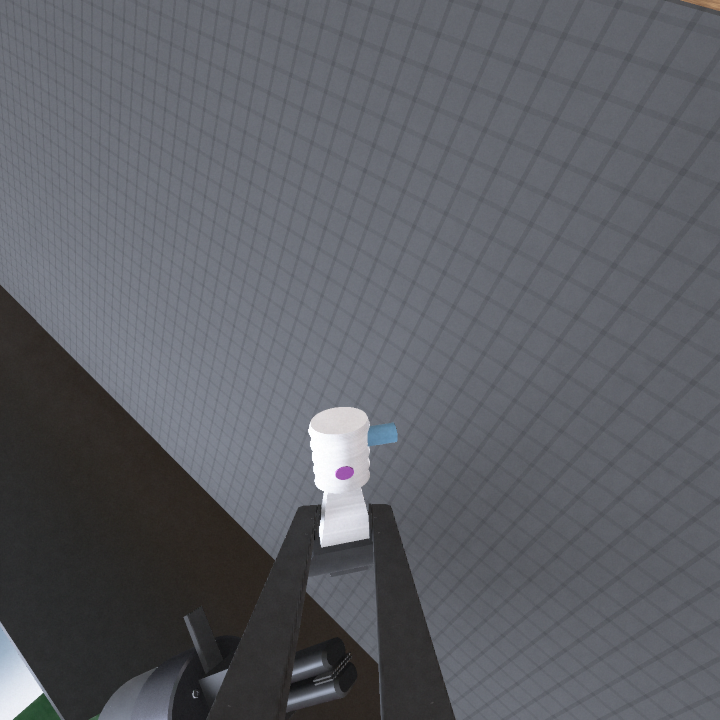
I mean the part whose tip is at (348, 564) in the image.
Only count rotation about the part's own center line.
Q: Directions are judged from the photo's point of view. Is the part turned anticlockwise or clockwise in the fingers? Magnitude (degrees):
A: anticlockwise, 11°
